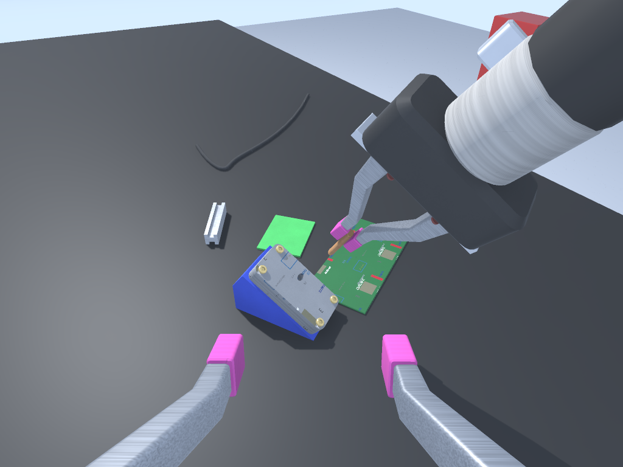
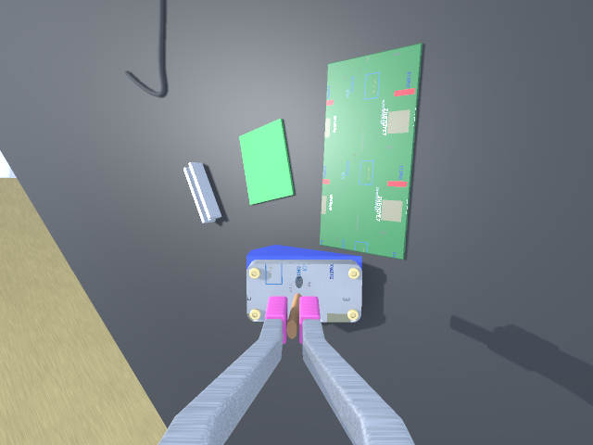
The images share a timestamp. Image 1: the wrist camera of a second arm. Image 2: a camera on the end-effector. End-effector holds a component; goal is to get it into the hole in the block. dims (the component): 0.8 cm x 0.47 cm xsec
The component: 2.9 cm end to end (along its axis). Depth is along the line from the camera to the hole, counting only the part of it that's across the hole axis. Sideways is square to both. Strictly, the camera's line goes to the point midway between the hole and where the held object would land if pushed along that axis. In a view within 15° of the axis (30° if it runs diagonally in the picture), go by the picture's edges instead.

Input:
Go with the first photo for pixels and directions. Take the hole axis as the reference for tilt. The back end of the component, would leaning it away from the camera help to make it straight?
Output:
Yes

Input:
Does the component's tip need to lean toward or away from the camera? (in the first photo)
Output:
It needs to lean toward the camera.

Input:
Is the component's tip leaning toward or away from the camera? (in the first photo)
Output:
It's leaning away from the camera.

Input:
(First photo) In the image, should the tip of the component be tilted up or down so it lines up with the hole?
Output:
up

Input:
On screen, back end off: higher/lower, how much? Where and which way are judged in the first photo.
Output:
Higher, 4°

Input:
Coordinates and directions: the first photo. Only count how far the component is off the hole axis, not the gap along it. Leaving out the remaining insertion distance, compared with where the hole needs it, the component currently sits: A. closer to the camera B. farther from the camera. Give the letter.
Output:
B

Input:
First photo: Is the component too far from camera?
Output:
Yes
